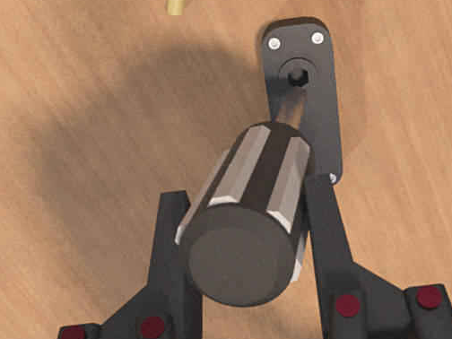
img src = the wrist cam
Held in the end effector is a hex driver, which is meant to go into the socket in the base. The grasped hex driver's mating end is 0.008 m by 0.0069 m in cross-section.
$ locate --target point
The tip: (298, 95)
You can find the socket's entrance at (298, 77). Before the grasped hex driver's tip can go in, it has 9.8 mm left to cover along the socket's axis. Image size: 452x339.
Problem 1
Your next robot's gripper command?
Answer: Swing the hex driver's back end 8° right and 4° away from the camera, pivoting on its tip. Shift the hex driver 1 mm right and 4 mm towards the camera. Then guide it straight in.

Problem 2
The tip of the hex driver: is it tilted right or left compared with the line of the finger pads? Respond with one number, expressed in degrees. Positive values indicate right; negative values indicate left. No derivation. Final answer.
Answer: +9

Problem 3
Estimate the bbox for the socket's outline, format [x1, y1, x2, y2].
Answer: [287, 67, 308, 88]

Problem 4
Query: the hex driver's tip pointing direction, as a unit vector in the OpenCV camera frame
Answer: [0.13, -0.43, 0.89]

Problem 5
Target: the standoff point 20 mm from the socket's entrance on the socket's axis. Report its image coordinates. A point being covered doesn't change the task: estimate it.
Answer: (300, 95)

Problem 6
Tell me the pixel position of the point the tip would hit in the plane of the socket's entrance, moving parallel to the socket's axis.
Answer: (297, 86)

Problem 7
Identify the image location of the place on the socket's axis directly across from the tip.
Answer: (299, 86)
